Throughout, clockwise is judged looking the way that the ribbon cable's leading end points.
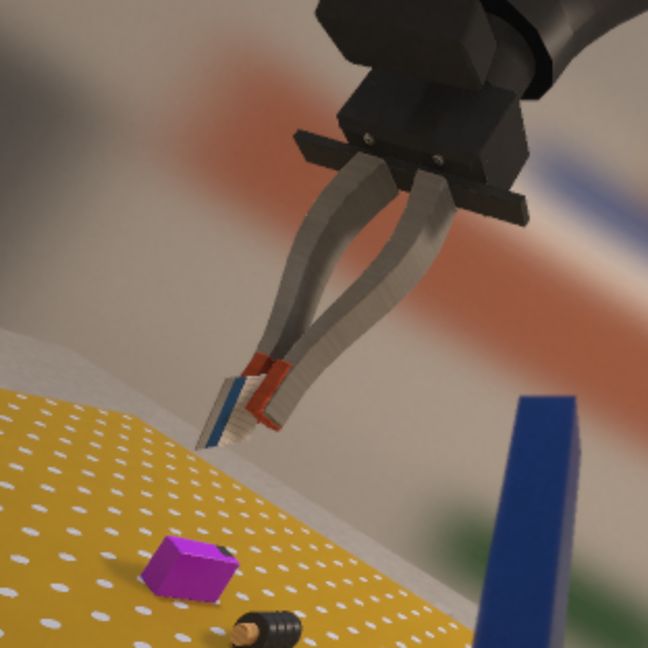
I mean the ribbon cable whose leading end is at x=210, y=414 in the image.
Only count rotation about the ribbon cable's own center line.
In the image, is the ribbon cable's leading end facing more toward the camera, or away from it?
toward

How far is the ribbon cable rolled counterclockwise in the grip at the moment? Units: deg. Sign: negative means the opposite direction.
+10.6

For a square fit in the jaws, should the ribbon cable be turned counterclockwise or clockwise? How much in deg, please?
clockwise, 10.6°
